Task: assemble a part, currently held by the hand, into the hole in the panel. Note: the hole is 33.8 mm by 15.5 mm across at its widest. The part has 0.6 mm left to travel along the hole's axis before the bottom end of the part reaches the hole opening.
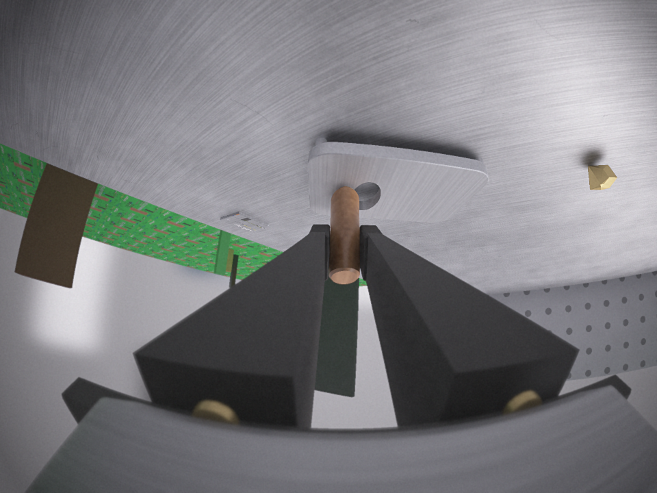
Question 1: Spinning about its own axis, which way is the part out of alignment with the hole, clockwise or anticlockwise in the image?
It's out anticlockwise.
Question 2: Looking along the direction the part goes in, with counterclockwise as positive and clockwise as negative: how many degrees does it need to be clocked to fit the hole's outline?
-3°
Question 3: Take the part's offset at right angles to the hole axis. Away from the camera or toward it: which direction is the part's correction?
Toward the camera.
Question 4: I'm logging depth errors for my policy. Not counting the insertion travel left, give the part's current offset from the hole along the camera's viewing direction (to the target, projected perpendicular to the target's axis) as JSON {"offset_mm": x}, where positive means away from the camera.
{"offset_mm": 3}
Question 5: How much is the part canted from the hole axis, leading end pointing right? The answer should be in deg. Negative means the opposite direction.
-1
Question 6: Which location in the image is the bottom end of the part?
(344, 200)
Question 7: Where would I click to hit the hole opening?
(365, 197)
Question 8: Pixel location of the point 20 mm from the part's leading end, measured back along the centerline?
(344, 235)
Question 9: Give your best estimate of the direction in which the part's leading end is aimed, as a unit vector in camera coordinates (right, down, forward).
[0.02, -0.95, 0.31]
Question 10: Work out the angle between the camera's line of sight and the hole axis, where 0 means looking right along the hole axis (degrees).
63
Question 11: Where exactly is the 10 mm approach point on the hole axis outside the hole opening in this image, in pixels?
(365, 214)
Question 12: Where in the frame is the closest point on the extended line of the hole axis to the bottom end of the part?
(365, 198)
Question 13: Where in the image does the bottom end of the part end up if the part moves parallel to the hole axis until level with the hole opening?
(344, 199)
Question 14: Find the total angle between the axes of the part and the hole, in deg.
2
